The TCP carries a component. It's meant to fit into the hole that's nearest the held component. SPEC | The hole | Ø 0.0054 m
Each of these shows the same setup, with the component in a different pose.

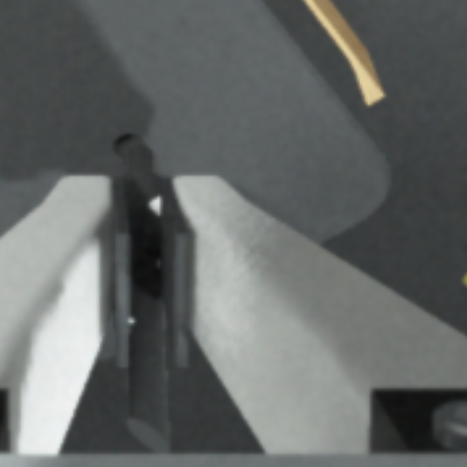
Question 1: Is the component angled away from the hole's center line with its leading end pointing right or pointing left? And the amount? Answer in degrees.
0°
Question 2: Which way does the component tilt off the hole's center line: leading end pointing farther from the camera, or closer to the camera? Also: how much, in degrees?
closer, 1°
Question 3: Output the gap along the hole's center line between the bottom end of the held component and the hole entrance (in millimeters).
1.6 mm

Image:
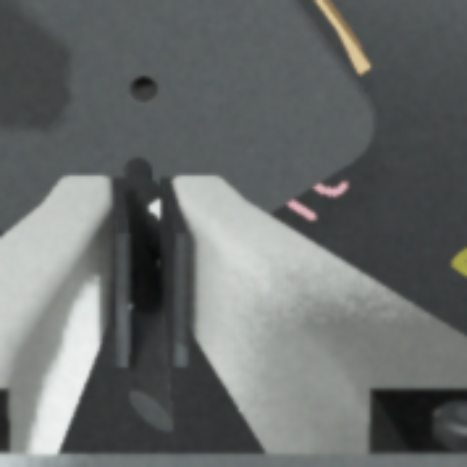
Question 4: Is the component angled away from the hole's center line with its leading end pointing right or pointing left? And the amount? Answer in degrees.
0°
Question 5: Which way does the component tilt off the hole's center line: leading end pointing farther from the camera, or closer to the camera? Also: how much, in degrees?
0°
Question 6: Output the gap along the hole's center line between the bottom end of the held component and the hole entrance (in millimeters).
27.4 mm

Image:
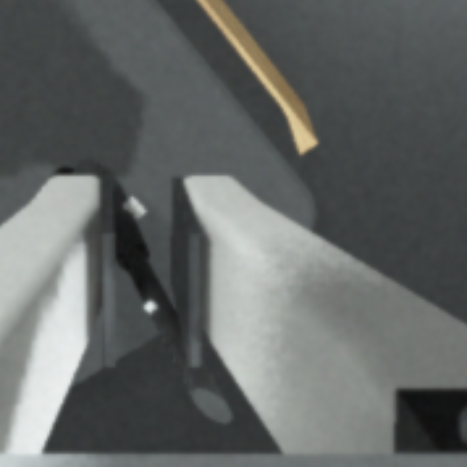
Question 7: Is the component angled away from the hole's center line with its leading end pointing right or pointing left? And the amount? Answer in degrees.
left, 16°
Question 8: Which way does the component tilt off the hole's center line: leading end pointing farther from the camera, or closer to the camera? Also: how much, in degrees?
0°
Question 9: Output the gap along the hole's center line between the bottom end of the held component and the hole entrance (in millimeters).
8.8 mm

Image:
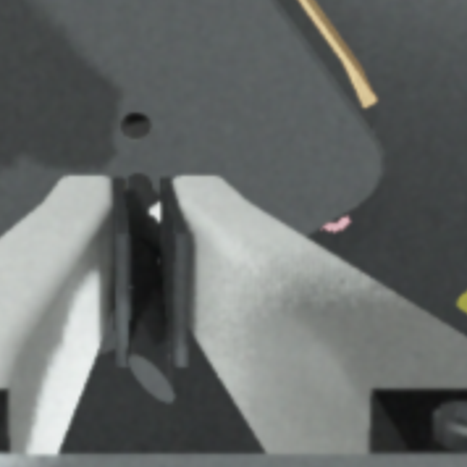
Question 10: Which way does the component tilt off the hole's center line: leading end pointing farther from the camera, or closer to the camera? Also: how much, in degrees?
farther, 8°
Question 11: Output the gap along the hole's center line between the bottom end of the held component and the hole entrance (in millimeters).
11.7 mm

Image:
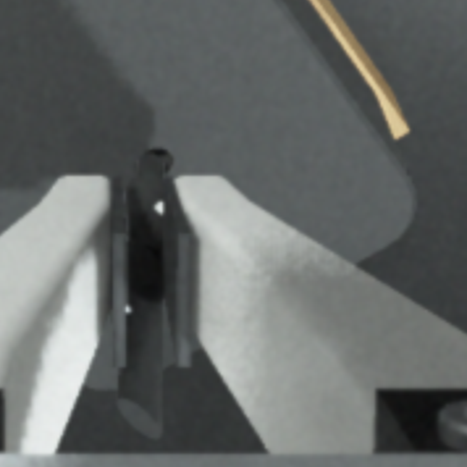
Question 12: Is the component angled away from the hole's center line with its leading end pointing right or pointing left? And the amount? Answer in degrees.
right, 2°
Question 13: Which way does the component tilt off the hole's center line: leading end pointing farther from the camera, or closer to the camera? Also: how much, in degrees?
closer, 1°
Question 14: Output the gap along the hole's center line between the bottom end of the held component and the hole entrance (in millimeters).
2.2 mm

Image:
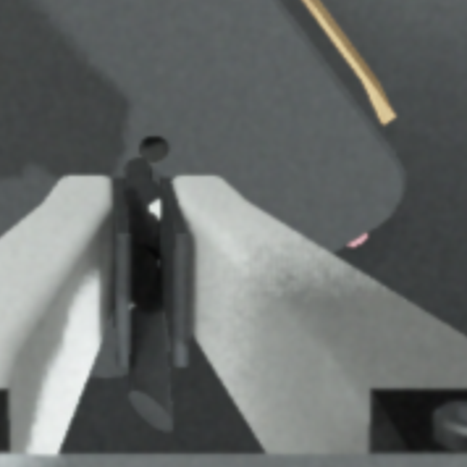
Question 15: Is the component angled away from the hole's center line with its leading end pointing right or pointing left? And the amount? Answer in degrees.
0°
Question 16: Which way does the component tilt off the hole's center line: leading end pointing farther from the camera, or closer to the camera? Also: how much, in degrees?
0°
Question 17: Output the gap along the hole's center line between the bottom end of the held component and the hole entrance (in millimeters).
8.0 mm

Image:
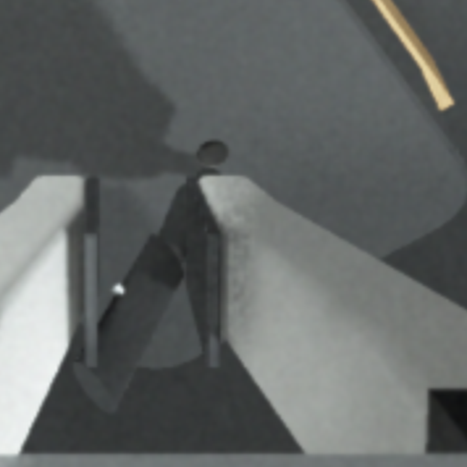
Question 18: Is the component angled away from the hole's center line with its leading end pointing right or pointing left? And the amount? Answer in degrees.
right, 17°
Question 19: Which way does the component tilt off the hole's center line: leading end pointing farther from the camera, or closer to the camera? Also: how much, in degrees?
farther, 12°
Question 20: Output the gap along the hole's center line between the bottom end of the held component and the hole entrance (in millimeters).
4.0 mm

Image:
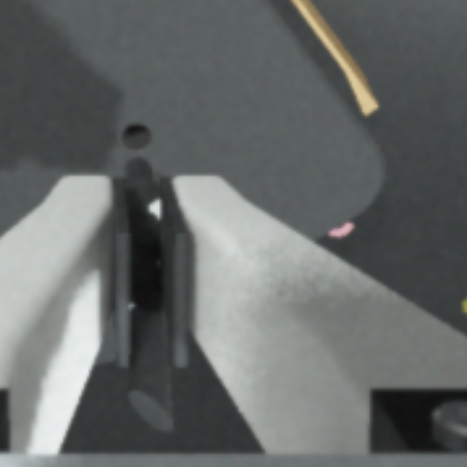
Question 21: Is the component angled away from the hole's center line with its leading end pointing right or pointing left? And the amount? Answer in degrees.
0°
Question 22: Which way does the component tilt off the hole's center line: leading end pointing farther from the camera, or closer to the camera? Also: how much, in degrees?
0°
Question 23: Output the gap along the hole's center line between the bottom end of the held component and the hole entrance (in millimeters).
10.9 mm
